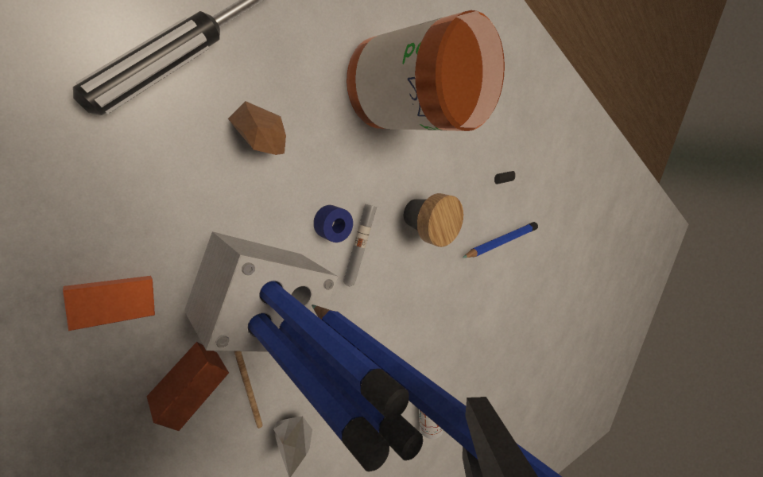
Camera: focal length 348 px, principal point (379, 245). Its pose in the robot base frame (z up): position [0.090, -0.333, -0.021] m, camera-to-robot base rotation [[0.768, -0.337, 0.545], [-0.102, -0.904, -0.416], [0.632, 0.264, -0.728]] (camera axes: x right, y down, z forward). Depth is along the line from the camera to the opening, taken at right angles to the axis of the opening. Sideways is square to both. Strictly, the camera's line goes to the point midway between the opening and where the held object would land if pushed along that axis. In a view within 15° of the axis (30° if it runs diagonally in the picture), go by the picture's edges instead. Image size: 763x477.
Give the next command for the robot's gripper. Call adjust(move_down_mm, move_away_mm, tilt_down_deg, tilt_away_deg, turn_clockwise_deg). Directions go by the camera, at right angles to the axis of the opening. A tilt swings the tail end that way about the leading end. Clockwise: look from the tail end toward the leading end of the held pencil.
adjust(0.3, 0.4, 0, 0, 0)
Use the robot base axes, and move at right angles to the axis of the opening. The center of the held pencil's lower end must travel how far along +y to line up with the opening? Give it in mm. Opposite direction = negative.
-1
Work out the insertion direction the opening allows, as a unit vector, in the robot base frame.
[0.00, 0.00, -1.00]
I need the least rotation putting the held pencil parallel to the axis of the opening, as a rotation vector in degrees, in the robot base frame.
[0, 0, 0]
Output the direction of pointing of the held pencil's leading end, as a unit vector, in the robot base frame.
[0.00, 0.00, -1.00]
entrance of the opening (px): (301, 297)
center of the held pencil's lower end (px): (312, 305)
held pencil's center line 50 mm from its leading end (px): (372, 352)
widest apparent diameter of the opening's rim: 24 px
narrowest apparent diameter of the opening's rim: 18 px
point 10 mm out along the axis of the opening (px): (310, 304)
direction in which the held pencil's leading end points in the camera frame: [-0.63, -0.26, 0.73]
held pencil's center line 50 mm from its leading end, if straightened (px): (372, 352)
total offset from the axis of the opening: 1 mm
